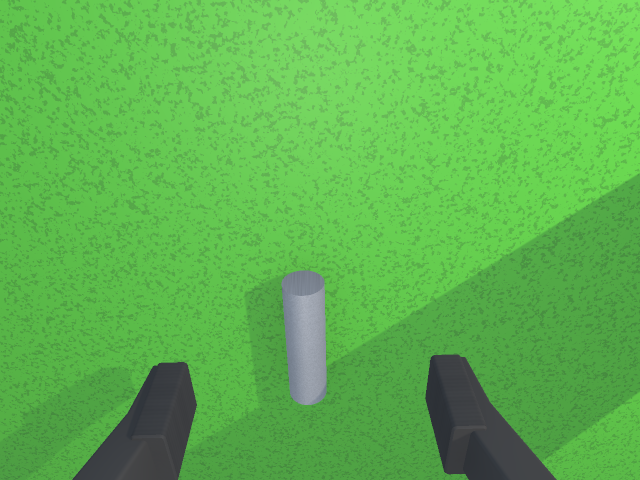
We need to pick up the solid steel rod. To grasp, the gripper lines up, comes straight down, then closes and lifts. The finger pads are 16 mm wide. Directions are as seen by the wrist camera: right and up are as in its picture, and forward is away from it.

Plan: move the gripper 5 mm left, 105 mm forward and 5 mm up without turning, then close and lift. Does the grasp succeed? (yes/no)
yes

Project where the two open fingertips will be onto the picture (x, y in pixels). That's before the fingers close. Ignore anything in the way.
(237, 312) and (371, 308)
